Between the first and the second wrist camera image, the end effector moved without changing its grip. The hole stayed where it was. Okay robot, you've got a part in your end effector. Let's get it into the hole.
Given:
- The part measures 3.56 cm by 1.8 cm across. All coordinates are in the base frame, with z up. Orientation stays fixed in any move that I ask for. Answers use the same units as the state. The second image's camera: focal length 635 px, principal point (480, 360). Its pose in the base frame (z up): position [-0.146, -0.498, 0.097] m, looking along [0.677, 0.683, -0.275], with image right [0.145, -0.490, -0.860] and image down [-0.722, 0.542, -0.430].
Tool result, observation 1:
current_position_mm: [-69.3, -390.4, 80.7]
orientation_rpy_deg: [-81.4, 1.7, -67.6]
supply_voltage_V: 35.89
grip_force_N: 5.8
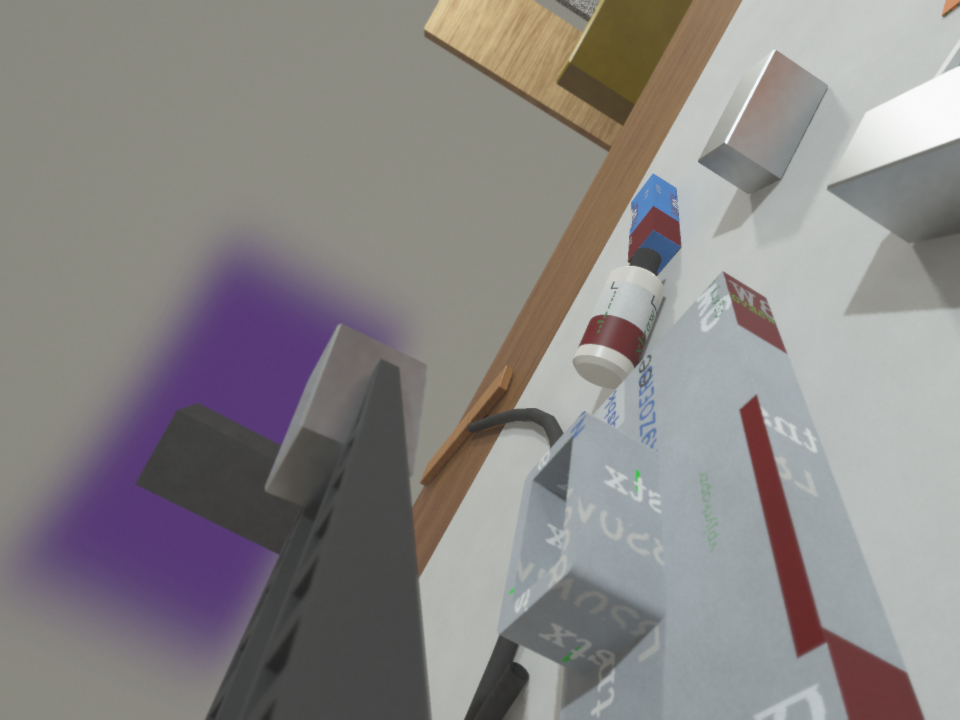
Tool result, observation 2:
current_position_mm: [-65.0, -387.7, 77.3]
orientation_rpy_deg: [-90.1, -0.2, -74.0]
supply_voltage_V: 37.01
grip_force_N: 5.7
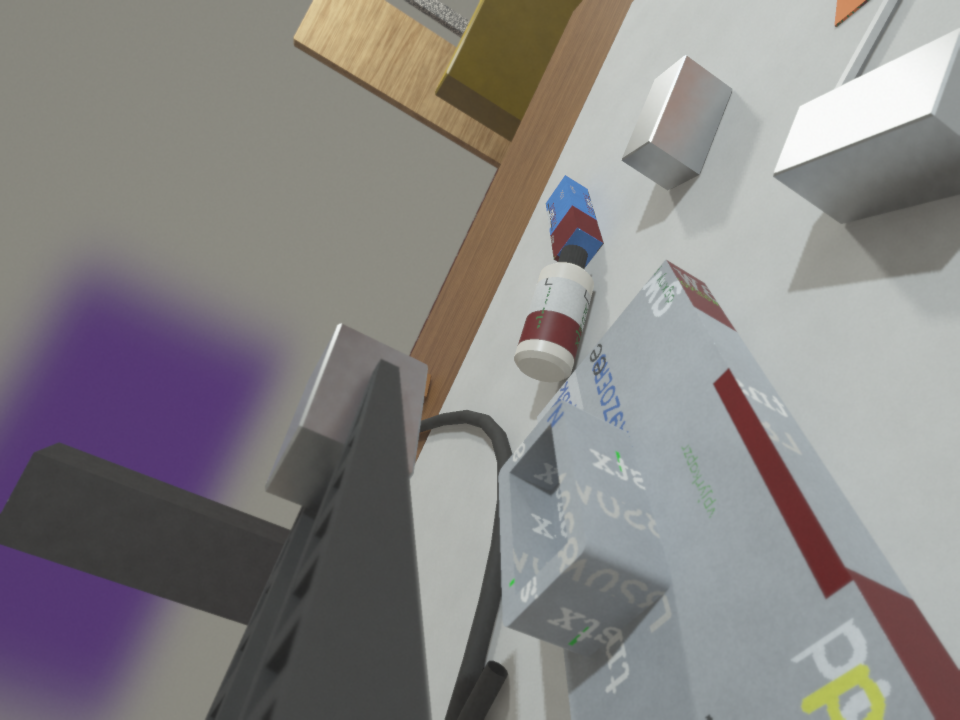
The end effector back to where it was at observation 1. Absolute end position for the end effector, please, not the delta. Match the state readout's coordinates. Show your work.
Now at [-65.0, -387.7, 77.3]
Move by [-4.3, -2.7, 3.4]
x: -65.0 - 4.3 = -69.3
y: -387.7 - 2.7 = -390.4
z: 77.3 + 3.4 = 80.7
=> [-69.3, -390.4, 80.7]
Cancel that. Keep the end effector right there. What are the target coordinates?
[-65.0, -387.7, 77.3]
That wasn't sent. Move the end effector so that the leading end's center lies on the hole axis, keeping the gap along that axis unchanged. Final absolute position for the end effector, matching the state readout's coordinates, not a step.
[-66.5, -389.3, 77.3]
